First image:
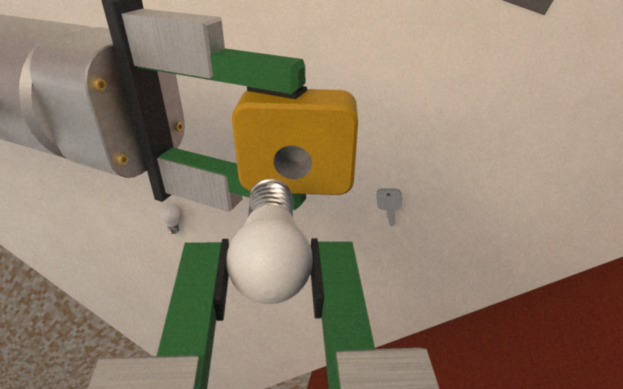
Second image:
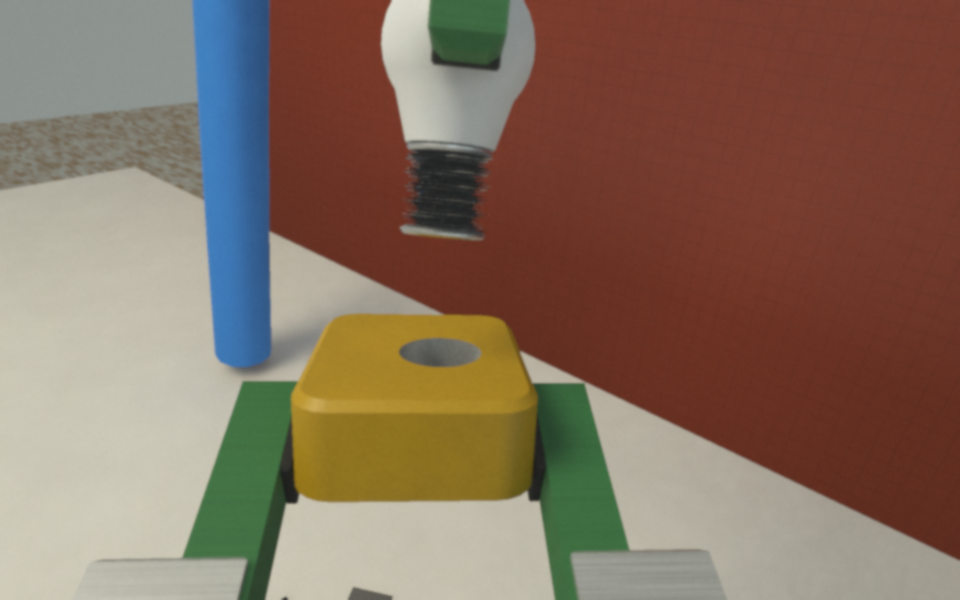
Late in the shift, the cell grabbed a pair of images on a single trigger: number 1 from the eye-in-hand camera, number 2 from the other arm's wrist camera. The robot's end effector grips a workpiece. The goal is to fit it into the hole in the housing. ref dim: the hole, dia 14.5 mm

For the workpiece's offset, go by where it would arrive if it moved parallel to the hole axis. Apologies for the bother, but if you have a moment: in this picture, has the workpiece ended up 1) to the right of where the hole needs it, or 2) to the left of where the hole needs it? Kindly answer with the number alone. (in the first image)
2
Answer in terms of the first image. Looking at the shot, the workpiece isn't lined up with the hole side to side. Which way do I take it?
Right
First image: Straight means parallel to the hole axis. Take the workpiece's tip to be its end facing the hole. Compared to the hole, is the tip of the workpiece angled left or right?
Left.
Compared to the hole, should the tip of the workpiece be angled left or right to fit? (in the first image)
Right.
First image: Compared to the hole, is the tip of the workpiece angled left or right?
Left.
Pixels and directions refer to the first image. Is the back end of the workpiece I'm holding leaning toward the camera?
No.
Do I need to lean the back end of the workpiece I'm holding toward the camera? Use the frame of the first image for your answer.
Yes.
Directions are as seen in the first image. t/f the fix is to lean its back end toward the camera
true
